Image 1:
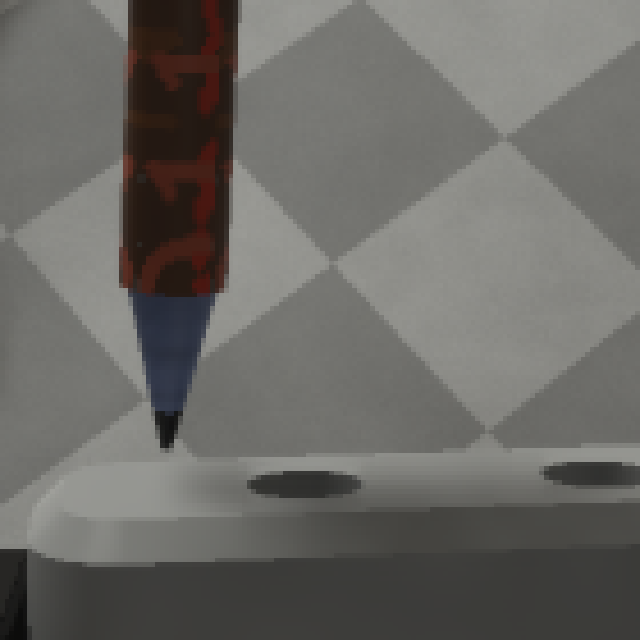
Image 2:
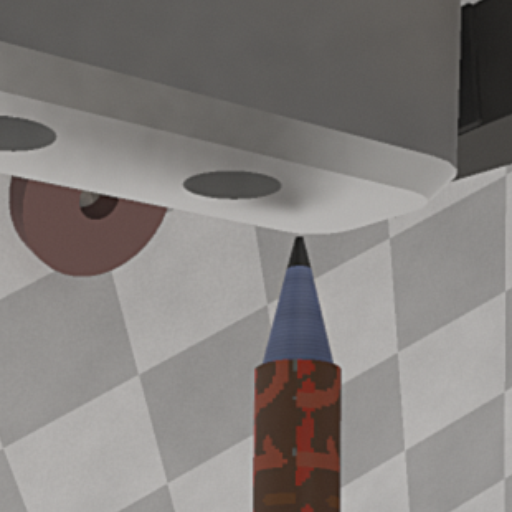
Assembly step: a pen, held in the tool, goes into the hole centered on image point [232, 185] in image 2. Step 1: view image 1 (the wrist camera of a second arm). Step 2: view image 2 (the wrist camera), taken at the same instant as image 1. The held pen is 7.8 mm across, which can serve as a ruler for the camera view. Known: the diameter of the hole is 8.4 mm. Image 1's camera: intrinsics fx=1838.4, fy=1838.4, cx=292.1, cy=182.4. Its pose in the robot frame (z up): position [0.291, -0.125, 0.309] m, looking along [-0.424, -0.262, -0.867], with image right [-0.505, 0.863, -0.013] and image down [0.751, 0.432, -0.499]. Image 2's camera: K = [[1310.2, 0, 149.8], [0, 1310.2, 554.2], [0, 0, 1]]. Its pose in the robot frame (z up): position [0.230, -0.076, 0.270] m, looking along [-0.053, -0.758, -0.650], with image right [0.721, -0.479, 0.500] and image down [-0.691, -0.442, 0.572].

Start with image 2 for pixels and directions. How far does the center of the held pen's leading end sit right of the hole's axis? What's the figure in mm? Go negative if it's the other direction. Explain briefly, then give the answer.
Leading end at (299, 237), hole at (232, 185)
Gap along the axis ≈ 2.2 mm
Pushed straight in, it lands at (300, 212)
Its miss has a component of 68.6 px right
Scale that way ≈ 11.47 px/mm
Offset = 68.6 / 11.47 = 6.0 mm
Answer: 6.0

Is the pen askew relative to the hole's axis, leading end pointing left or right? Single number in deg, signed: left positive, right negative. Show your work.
Leading end at (299, 237)
20 mm back along its center line: (297, 455)
If it were straight, that would be at (292, 458)
The difference has a component of 3.3 px right
At about 11.23 px/mm, that's 3.3 / 11.23 = 0.3 mm
Its rear end leans asin(0.3 / 20) = 1° that way, so its leading end points left
Answer: 1

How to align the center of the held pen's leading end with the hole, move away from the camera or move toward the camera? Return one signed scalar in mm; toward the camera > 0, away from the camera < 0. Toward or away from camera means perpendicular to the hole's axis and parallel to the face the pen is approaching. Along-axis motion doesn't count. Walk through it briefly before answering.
Image 2: leading end at (299, 237), hole at (232, 185)
Image 1: leading end at (166, 448), hole at (304, 484)
Let g be the gap along the axis, d the offset away from image 2's camera, and s the offset to the right in image 2
s ≈ 6.0 mm
In image 2 it looks 4.4 mm out along the axis: 0.96 g + 0.28 d - 0.01 s = 4.4
In image 1 it looks -10.1 mm across the axis (right is positive): -0.68 d - 0.73 s = -10.1
Solving: g = 2.2 mm, d = 8.4 mm
Answer: 8.4

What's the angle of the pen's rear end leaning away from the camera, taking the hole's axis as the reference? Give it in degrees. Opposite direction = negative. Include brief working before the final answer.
If it were straight, the pen would be seen about 76° from end-on
It's seen about 70° from end-on
Its rear end leans 76 - 70 = 6° toward the camera, so its leading end points away from the camera
Answer: -6
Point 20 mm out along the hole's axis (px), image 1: (301, 207)
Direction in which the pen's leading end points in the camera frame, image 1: [-0.05, 0.99, 0.16]
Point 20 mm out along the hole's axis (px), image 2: (225, 421)
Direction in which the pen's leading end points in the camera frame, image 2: [0.02, -0.99, 0.11]
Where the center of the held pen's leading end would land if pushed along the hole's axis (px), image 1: (166, 479)
